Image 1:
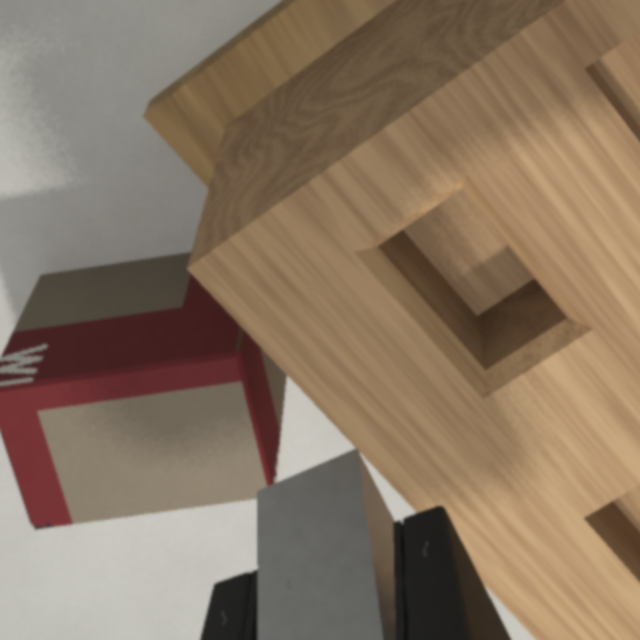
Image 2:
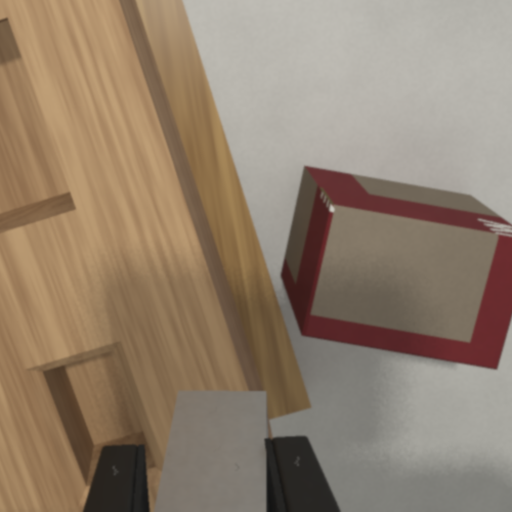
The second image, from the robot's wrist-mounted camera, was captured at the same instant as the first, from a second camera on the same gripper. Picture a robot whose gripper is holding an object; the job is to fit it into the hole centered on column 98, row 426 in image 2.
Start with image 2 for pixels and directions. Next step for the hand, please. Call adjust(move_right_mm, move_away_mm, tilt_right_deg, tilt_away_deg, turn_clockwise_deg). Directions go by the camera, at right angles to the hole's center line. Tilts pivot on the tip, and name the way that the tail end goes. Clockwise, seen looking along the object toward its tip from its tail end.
adjust(-18.9, 10.6, 6, -2, -14)
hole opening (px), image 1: [475, 290]
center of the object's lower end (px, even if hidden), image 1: [347, 540]
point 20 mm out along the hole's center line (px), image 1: [490, 390]
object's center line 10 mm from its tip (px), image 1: [354, 606]
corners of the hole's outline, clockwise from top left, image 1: [377, 254], [462, 196], [570, 326], [486, 379]
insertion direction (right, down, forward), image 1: [0.00, -0.36, 0.93]
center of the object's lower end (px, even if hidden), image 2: [226, 458]
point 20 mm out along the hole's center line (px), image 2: [84, 502]
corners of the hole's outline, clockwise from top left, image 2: [40, 377], [112, 355], [155, 474], [85, 493]
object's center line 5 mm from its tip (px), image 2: [224, 482]
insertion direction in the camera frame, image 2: [0.02, -0.20, 0.98]
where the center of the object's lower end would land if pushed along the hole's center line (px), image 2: [217, 372]
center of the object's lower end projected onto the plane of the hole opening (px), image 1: [350, 401]
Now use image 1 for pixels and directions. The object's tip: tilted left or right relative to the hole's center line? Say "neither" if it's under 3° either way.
left
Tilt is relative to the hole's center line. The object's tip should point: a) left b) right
b
